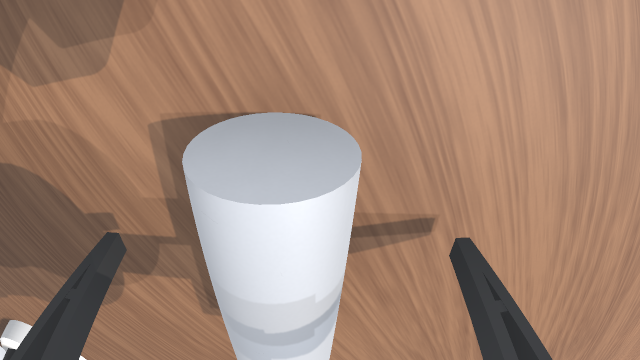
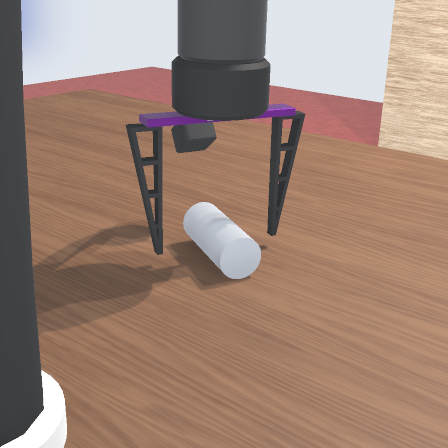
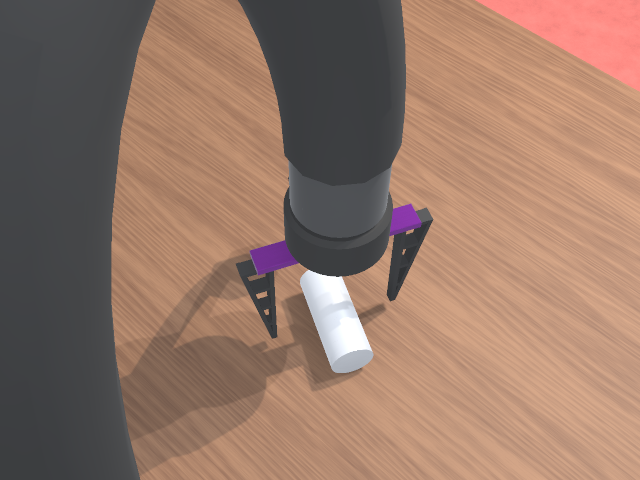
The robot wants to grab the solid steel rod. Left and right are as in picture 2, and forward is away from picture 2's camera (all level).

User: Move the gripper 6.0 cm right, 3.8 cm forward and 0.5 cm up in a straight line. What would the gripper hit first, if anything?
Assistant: The solid steel rod
